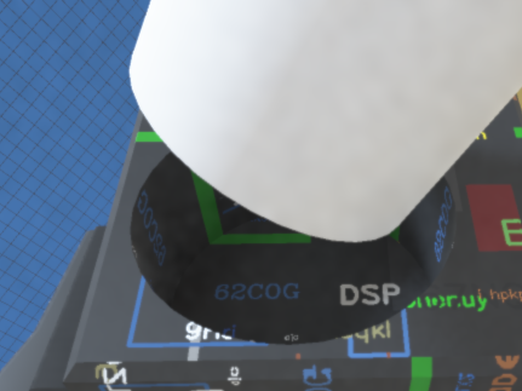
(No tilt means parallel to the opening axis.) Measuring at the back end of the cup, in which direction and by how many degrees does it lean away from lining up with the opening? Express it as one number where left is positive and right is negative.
-32°
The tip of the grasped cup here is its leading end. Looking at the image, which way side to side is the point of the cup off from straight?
Left
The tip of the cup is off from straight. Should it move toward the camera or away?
away
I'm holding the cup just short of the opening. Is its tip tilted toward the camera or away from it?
Toward the camera.
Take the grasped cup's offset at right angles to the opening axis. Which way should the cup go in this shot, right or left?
It should go right.
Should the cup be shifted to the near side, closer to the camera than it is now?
Yes
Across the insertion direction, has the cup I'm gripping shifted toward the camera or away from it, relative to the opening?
It has shifted away from the camera.
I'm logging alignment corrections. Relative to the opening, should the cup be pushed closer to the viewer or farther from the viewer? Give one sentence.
It should be pushed closer to the viewer.
